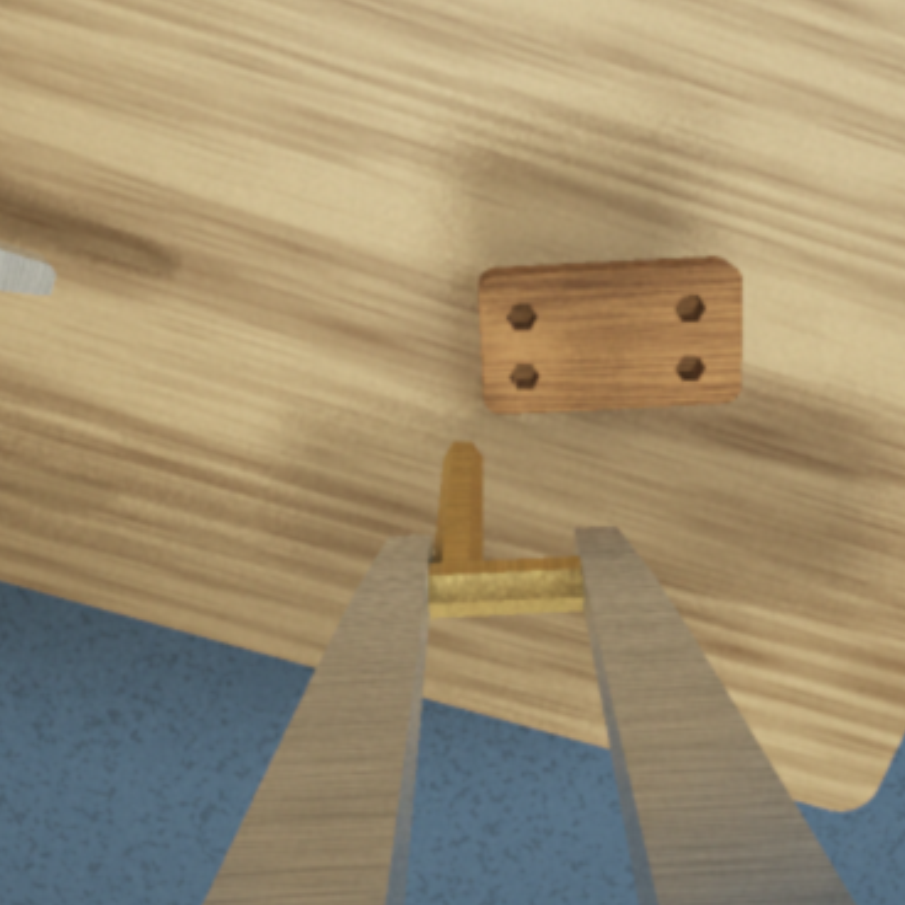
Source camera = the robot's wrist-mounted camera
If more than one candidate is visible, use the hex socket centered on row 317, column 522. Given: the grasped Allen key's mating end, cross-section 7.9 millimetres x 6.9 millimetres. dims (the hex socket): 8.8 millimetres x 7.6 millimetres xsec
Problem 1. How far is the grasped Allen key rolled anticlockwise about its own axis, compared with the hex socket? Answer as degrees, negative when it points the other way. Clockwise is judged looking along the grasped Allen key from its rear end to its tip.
0

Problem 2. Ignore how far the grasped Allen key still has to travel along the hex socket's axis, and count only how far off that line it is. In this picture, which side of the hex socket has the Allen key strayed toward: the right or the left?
It has strayed toward the left.

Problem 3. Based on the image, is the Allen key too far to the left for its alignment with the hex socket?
Yes

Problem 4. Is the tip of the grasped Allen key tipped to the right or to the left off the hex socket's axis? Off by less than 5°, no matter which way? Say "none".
none

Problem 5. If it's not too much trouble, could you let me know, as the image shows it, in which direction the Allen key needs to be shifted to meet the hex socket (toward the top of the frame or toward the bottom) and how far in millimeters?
Toward the top of the frame, 10 mm

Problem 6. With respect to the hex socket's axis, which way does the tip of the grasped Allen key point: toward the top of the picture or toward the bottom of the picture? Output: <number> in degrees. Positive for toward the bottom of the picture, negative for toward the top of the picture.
0

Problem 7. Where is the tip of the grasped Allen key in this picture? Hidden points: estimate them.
(463, 456)

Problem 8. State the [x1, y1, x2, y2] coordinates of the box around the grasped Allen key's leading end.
[447, 442, 478, 470]

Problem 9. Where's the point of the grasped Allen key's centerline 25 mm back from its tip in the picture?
(460, 509)

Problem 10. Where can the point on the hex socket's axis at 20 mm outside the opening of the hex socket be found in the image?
(525, 335)

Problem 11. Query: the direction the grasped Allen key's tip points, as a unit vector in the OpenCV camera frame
[0.00, -0.23, 0.97]

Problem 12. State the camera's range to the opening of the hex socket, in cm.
26.9 cm

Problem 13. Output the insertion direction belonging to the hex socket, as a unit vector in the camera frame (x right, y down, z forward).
[0.00, -0.24, 0.97]

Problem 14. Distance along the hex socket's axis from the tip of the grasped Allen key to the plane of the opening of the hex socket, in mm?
Hard to tell when looking along the axis: roughly 65 to 93 mm. A look from the side would settle it.

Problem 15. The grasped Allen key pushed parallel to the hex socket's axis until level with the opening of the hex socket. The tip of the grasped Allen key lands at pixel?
(468, 352)
